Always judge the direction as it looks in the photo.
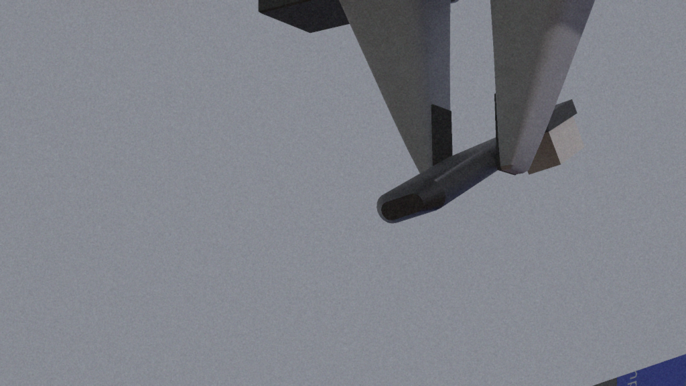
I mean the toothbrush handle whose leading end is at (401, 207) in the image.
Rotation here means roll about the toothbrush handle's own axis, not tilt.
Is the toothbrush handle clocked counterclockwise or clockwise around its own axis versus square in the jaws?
Counterclockwise
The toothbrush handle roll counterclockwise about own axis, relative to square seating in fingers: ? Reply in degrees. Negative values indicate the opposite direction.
9
